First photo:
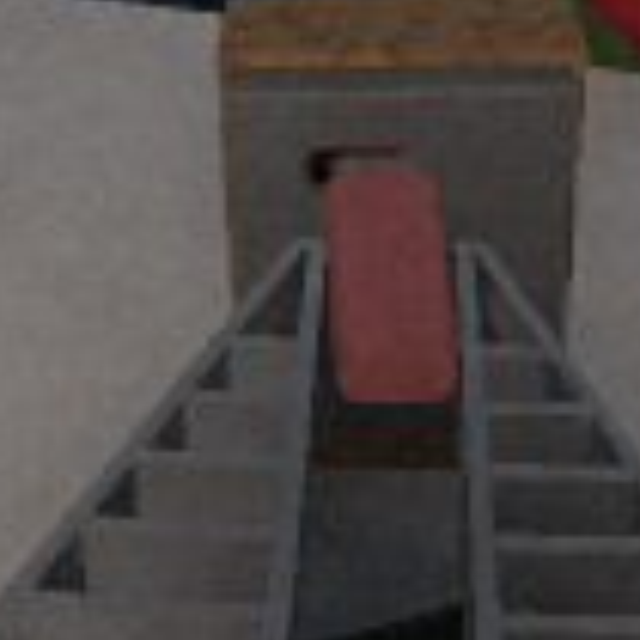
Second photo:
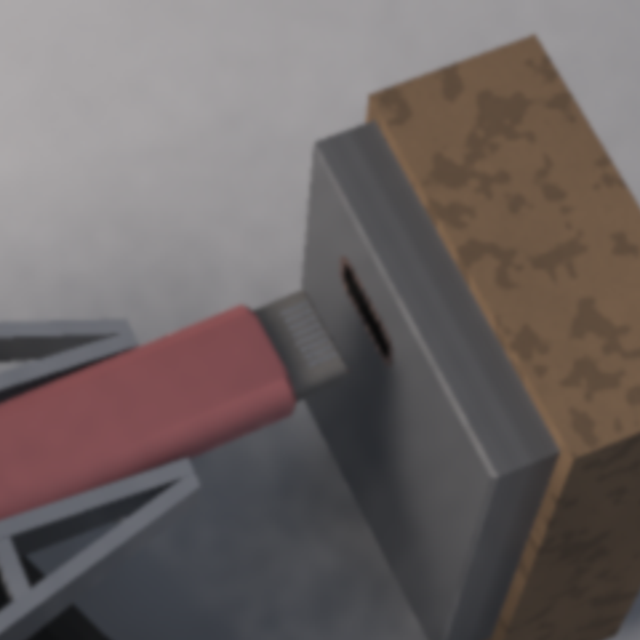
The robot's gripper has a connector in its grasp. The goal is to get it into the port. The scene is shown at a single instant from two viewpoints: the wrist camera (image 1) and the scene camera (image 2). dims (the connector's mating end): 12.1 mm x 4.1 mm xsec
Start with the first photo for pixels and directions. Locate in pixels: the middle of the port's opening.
[355, 167]
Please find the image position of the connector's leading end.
[377, 168]
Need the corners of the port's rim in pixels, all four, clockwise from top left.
[309, 152], [401, 152], [401, 181], [310, 182]
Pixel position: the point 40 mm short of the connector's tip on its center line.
[394, 345]
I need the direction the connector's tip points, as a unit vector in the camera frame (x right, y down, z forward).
[-0.03, -0.49, 0.87]
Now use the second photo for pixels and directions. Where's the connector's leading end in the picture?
[324, 335]
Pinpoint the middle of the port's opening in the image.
[366, 311]
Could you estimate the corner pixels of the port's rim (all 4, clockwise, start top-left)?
[345, 258], [391, 343], [387, 363], [342, 279]
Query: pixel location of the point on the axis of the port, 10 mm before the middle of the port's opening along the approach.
[290, 340]
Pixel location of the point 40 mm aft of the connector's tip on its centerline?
[10, 467]
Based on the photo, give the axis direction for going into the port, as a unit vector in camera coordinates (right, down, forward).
[0.91, -0.38, 0.17]
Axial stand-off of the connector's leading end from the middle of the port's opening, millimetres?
7 mm
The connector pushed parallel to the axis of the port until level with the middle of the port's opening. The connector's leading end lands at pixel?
[379, 314]
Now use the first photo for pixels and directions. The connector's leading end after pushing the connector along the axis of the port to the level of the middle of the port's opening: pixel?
[376, 143]
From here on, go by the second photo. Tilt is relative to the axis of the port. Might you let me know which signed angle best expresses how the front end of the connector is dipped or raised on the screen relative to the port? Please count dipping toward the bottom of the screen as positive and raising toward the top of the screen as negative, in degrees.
-2°
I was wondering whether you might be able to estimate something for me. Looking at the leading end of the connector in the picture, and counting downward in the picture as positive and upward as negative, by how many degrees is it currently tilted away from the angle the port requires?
-2°
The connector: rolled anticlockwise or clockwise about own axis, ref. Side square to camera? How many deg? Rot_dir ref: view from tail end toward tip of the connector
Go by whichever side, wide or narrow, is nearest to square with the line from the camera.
Anticlockwise, 24°
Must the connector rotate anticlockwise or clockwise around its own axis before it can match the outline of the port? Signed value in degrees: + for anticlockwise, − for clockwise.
2
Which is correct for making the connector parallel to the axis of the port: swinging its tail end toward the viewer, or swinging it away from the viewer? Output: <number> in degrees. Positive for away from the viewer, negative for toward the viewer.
1
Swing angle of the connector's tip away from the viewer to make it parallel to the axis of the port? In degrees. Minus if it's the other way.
-1
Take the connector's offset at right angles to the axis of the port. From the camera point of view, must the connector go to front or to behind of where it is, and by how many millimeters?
To behind, 5 mm
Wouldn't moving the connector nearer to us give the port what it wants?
No
